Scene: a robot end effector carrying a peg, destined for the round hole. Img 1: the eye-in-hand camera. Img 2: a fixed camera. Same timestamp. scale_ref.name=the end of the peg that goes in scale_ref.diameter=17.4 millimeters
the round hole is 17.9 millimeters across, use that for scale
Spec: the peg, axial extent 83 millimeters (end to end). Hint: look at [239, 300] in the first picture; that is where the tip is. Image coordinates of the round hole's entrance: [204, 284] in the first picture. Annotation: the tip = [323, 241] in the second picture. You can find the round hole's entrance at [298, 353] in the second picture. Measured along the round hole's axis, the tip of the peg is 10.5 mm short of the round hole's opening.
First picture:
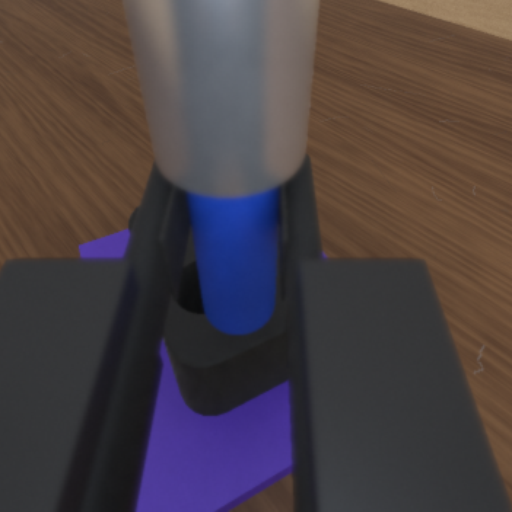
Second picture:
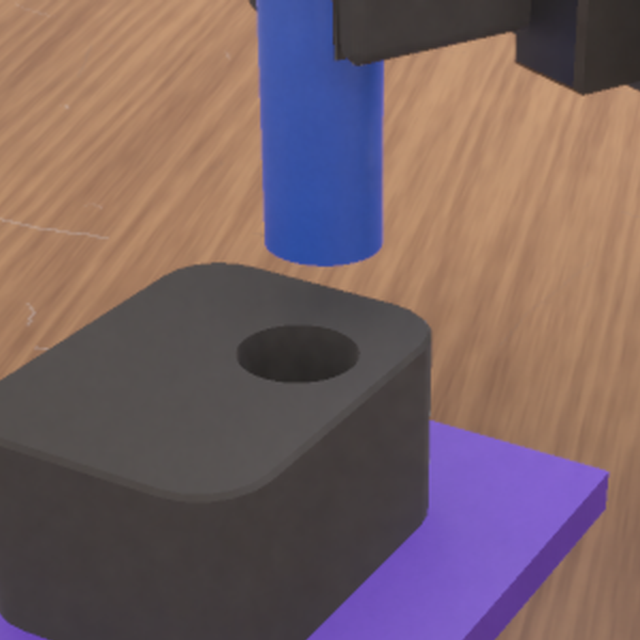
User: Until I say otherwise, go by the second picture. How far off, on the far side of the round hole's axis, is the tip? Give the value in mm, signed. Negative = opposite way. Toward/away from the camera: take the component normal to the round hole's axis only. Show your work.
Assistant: The second picture: tip at [323, 241], round hole at [298, 353]
The first picture: tip at [239, 300], round hole at [204, 284]
Let g be the gap along the axis, d the offset away from the second picture's camera, and s the offset to the right in the second picture
s ≈ 4.1 mm
In the second picture it looks 16.3 mm out along the axis: 0.89 g + 0.47 d = 16.3
In the first picture it looks -5.3 mm out along the axis: 0.57 g - 0.59 d - 0.58 s = -5.3
Solving: g = 10.4 mm, d = 15.0 mm
Answer: 15.0
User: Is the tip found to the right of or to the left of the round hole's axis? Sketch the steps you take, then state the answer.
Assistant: Tip at [323, 241], round hole at [298, 353]
Gap along the axis ≈ 10.5 mm
Pushed straight in, it lands at [324, 306]
Its miss has a component of 27.9 px to the right
Scale that way ≈ 6.78 px/mm
Offset = 27.9 / 6.78 = 4.1 mm
Answer: right
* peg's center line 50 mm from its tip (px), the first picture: [230, 140]
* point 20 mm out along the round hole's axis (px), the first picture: [197, 238]
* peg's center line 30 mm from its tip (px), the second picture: [320, 38]
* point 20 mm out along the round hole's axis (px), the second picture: [294, 223]
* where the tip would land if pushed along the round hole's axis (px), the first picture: [240, 323]
